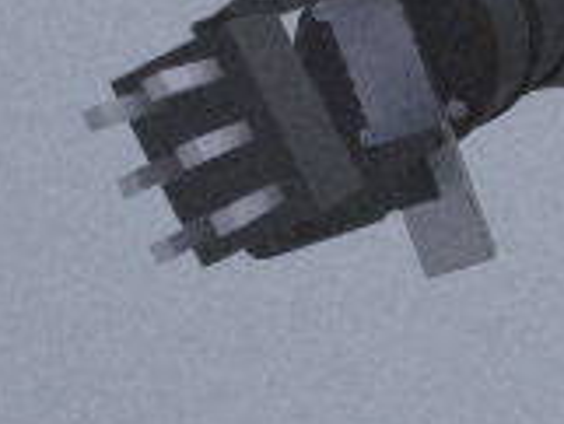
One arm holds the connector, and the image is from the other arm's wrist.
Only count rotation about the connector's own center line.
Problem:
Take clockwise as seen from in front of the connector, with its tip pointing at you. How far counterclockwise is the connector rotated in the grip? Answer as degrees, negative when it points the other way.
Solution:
7
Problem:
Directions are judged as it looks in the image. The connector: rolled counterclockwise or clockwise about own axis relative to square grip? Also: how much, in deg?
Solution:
counterclockwise, 7°
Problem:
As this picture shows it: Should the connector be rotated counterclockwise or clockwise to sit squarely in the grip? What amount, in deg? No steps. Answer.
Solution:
clockwise, 7°
